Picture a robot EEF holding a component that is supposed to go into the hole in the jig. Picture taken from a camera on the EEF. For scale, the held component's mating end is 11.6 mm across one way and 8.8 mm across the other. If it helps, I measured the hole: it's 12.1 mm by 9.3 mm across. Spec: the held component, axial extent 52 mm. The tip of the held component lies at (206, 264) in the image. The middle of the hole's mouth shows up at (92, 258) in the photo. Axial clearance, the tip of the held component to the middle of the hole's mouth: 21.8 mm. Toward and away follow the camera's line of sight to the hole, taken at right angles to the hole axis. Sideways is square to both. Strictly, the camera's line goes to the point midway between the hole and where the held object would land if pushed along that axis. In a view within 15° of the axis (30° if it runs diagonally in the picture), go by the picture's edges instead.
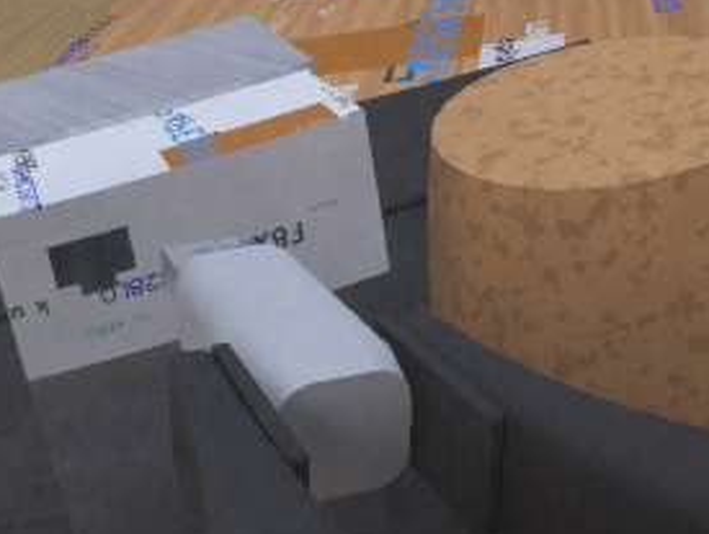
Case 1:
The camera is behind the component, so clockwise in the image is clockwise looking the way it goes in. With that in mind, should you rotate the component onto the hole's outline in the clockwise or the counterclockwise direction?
Rotate it in the counterclockwise direction.
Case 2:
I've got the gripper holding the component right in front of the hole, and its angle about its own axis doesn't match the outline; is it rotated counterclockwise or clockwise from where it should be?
It's rotated 10° clockwise from where it should be.
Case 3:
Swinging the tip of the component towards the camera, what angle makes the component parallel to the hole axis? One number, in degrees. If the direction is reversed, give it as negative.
7
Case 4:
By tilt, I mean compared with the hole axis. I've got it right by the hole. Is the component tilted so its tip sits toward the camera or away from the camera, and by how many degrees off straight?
Tip away from the camera, 7°
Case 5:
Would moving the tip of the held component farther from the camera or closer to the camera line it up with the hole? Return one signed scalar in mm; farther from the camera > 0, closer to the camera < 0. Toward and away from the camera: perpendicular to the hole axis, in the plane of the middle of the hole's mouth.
2
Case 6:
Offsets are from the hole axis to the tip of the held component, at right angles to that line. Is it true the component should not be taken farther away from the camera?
No
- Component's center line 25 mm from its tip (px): (260, 332)
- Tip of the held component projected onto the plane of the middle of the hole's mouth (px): (170, 204)
